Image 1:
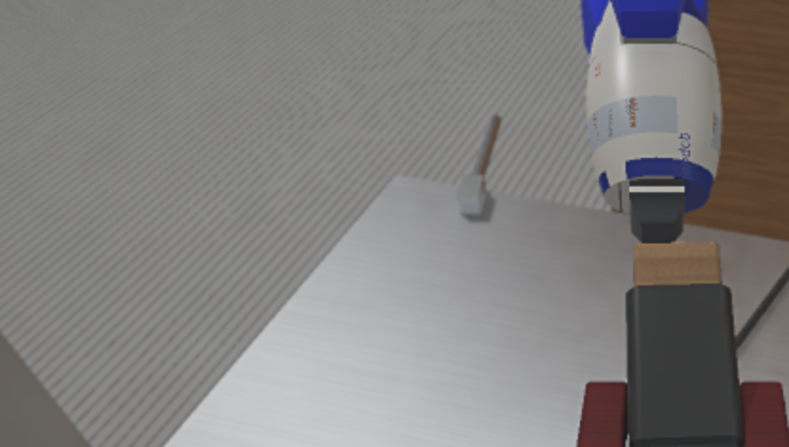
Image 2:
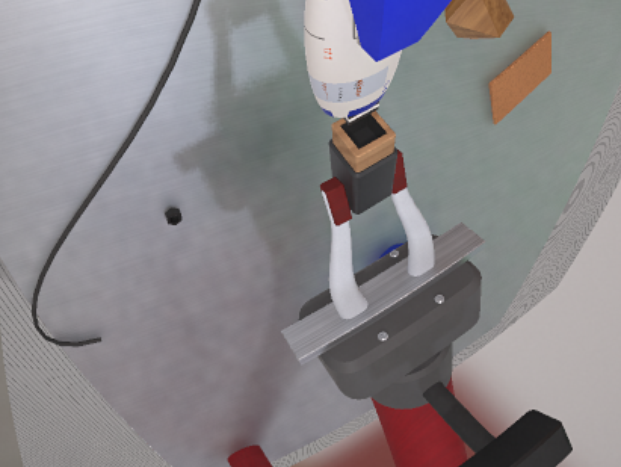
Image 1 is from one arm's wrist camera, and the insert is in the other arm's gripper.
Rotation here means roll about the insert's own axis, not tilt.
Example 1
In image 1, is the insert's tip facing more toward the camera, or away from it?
Toward
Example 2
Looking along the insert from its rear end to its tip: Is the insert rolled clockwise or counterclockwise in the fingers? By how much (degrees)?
0°
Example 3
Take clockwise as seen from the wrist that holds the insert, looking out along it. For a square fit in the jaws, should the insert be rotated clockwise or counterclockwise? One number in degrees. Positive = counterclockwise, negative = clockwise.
0
